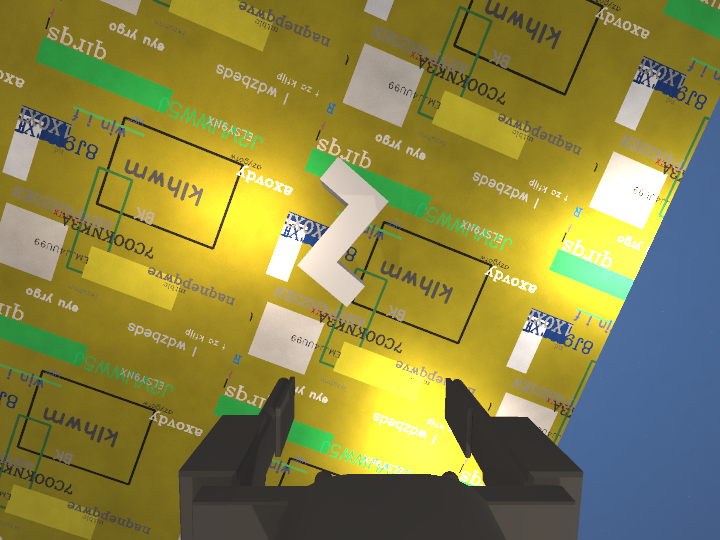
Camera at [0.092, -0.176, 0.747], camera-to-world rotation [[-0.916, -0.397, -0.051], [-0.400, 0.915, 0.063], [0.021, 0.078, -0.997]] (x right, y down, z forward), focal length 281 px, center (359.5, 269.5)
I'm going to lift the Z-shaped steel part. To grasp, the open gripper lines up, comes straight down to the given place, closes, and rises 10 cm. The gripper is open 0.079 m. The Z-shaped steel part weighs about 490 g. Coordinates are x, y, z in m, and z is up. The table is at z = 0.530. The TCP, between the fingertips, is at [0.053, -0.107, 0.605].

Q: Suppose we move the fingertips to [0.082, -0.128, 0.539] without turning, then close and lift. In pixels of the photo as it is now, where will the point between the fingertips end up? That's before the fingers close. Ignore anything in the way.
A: [340, 311]

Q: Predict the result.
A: A finger catches its edge, and pushes it aside.
